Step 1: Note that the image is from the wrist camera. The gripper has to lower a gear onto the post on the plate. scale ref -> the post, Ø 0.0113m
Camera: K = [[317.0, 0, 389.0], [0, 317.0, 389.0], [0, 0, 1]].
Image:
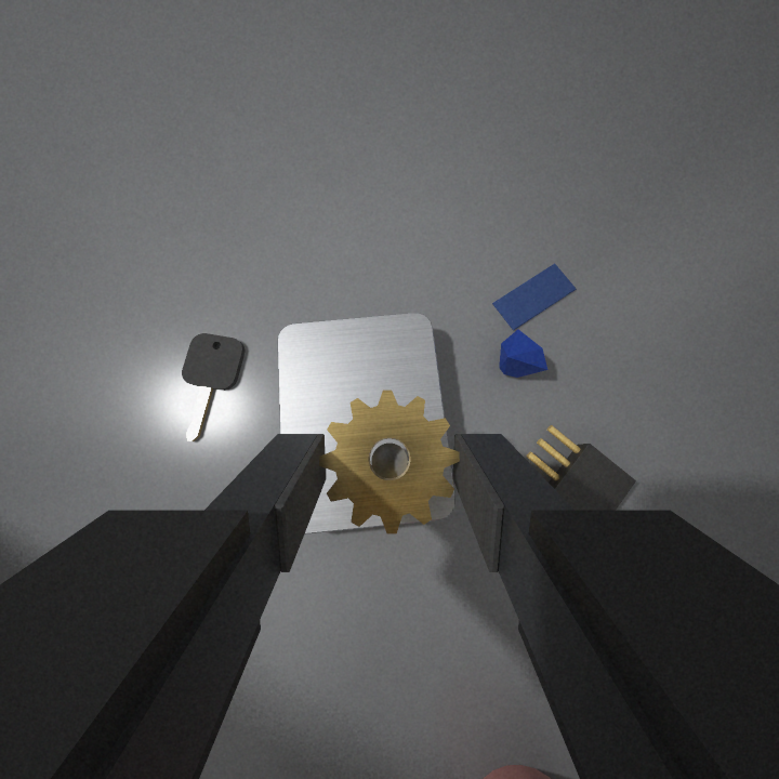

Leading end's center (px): (389,458)
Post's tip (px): (389,461)
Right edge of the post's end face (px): (407,461)
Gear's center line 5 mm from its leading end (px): (389,458)
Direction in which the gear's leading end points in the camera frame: [0.00, 0.20, 0.98]
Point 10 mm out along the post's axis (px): (389,462)
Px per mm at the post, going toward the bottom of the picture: 3.3

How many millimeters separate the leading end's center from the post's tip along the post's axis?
Unclear from nearly end-on: about 0 to 5 mm. A look from the side would help.
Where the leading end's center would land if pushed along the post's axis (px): (389,458)
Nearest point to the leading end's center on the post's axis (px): (389,461)

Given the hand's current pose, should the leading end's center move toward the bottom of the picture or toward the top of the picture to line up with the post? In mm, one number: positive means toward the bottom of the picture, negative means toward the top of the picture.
+1
